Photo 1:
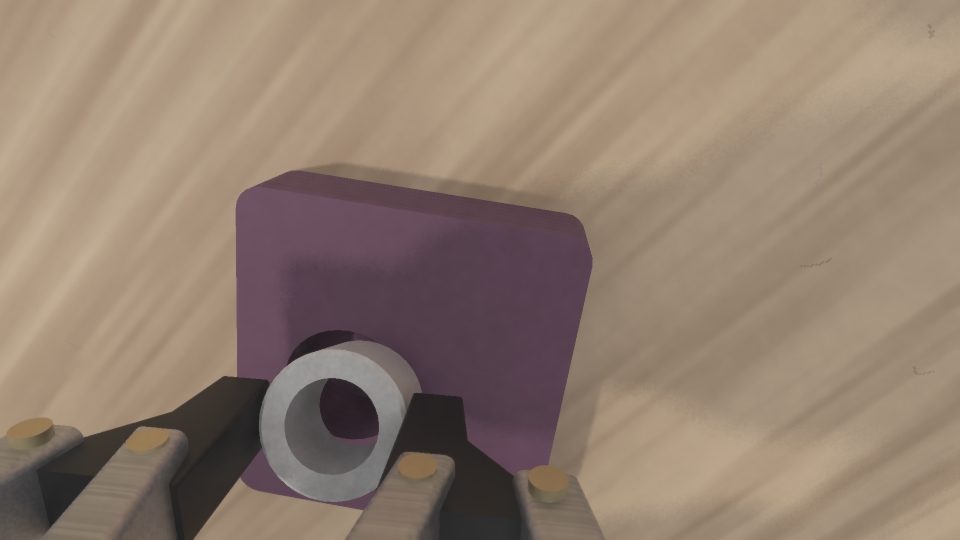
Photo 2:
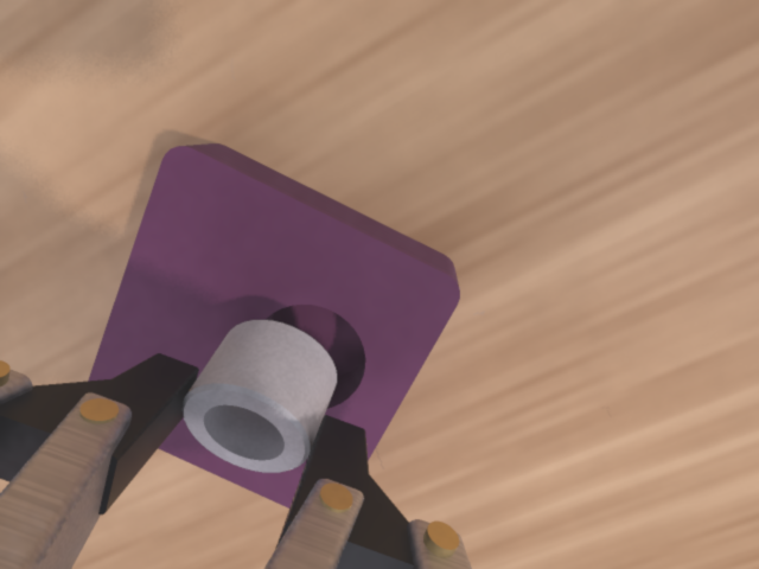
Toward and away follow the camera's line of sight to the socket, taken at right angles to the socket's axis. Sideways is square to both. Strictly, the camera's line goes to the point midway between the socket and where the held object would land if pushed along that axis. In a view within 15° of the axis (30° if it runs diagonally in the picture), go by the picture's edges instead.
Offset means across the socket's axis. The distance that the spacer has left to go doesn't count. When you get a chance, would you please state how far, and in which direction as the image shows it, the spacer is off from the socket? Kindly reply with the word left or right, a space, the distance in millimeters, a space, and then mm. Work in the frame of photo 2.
left 4.3 mm

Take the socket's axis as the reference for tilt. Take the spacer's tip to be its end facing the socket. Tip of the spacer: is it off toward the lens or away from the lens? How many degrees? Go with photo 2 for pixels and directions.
Toward the lens, 21.8°

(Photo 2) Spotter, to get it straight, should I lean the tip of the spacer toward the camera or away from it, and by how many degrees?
Away from the camera, 21.8°
